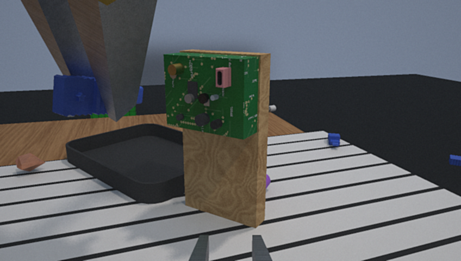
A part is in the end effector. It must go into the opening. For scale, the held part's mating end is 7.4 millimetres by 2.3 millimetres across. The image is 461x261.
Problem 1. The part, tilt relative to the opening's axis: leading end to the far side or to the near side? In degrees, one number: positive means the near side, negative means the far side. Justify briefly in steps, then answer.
If it were straight, the part would be seen about 47° from end-on
It's seen about 46° from end-on
Its tail end leans 47 - 46 = 1° to the near side, so its leading end points to the far side
Answer: -1

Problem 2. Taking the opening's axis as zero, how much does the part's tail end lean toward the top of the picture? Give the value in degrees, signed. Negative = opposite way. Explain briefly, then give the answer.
Leading end at [140, 95]
30 mm back along its center line: [79, 95]
If it were straight, that would be at [81, 108]
The difference has a component of 13.4 px toward the top of the picture
At about 2.8 px/mm, that's 13.4 / 2.8 = 4.8 mm
Its tail end leans asin(4.8 / 30) = 9° that way, so its leading end points toward the bottom of the picture
Answer: 9

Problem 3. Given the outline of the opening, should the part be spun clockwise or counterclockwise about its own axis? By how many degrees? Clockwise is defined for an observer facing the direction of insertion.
counterclockwise, 3°

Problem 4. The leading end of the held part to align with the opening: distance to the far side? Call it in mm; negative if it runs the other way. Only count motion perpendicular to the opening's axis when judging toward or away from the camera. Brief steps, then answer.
Leading end at [140, 95], opening at [219, 78]
Gap along the axis ≈ 68.9 mm
Pushed straight in, it lands at [225, 76]
Its miss has a component of 6.0 px to the near side
Scale that way ≈ 1.4 px/mm
Offset = 6.0 / 1.4 = 4.3 mm
Answer: 4.3

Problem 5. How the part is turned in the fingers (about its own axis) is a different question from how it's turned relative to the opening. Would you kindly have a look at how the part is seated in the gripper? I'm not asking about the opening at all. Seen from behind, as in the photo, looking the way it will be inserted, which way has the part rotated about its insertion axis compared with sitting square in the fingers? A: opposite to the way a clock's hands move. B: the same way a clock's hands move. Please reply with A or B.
A

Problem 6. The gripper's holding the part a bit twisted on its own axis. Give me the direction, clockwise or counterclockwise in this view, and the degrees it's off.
Counterclockwise, 21°

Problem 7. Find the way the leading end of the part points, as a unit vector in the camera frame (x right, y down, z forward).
[0.53, -0.09, 0.84]
